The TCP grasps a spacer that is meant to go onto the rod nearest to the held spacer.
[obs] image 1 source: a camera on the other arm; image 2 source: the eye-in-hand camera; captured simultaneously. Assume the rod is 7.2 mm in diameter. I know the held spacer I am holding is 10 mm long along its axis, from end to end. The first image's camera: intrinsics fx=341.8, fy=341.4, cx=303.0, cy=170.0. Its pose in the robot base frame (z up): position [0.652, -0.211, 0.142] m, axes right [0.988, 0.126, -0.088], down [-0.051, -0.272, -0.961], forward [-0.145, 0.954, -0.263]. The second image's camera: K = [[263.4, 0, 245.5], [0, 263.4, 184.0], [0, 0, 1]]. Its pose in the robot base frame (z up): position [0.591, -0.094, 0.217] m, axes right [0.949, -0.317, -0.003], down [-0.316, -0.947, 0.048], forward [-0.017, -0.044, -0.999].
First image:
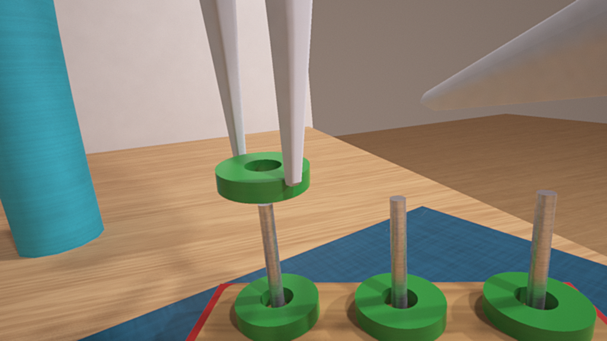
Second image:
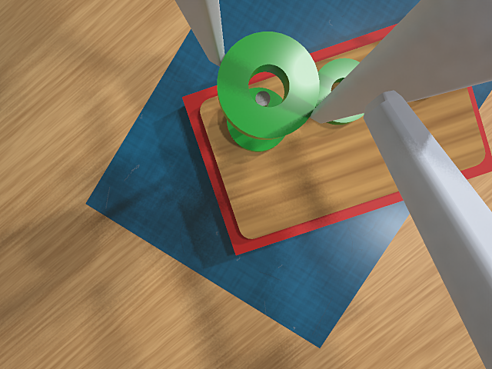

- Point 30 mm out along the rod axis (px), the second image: [267, 75]
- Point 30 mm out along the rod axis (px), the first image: [257, 141]
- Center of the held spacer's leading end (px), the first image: [264, 184]
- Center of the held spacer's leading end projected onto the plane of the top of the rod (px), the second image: [264, 97]
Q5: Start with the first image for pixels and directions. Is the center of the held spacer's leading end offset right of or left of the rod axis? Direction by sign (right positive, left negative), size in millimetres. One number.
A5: 1
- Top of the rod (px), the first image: [265, 203]
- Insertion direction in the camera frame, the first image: [0.09, 0.96, 0.26]
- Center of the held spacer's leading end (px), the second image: [265, 91]
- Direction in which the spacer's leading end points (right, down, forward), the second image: [-0.09, -0.09, 0.99]
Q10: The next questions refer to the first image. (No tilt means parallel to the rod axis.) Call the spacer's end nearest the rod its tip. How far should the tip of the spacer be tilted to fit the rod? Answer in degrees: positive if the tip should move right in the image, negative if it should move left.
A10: +3°
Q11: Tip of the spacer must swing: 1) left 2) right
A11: 2
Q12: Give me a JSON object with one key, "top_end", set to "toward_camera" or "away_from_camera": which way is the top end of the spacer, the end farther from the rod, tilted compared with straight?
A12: {"top_end": "toward_camera"}
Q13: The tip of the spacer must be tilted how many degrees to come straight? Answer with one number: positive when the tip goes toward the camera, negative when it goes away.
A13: +5°
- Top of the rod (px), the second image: [262, 98]
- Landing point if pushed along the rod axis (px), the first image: [266, 203]
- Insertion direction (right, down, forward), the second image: [0.00, -0.05, 1.00]
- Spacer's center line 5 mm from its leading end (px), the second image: [267, 88]
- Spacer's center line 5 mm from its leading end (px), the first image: [263, 174]
